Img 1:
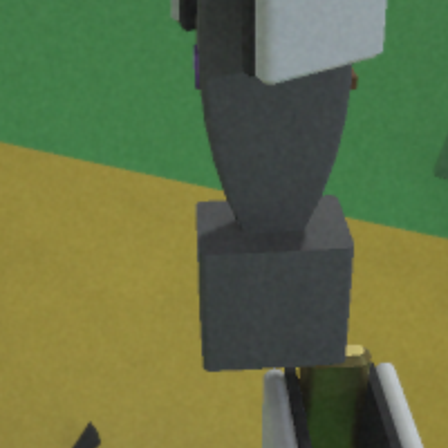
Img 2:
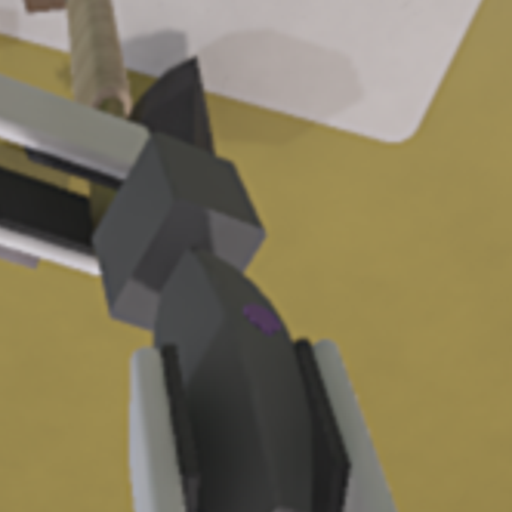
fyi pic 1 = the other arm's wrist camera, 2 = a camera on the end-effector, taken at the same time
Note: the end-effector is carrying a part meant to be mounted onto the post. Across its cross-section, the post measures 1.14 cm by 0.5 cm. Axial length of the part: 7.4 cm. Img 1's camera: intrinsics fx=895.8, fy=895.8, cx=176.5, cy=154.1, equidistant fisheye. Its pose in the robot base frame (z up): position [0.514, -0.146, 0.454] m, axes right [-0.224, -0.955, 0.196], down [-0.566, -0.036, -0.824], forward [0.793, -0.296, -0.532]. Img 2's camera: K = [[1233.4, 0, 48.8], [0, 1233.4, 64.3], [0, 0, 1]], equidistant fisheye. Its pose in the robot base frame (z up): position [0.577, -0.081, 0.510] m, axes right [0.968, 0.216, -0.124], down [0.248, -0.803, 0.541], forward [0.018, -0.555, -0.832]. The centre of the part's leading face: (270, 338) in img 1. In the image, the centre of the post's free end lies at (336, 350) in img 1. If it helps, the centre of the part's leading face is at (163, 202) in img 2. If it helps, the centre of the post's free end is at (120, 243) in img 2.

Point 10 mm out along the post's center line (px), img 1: (341, 302)
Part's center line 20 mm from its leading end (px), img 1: (272, 229)
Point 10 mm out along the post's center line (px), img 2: (124, 276)
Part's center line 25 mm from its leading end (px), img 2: (192, 291)
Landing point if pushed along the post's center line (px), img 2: (162, 198)
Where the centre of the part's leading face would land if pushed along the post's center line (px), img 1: (269, 344)
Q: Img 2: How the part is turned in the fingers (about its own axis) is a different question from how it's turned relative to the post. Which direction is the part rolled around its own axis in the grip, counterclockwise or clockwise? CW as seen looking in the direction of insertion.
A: Clockwise
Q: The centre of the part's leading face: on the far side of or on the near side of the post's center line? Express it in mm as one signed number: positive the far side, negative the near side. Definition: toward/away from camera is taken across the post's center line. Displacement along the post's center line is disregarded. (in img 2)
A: -7.0
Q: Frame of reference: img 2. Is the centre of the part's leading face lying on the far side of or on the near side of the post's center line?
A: Near side
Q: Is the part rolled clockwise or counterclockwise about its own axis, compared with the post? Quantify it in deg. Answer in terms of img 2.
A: 2° counterclockwise
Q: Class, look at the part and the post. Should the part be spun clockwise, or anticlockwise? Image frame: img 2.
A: clockwise
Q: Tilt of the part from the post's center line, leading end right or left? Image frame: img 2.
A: Left
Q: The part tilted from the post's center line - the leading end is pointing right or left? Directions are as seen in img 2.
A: Left
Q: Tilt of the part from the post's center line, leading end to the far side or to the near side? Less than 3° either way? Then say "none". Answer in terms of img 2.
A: none
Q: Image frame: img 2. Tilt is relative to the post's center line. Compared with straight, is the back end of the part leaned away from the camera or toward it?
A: Away from the camera
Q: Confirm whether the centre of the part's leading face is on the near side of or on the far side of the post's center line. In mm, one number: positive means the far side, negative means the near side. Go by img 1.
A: 0.4
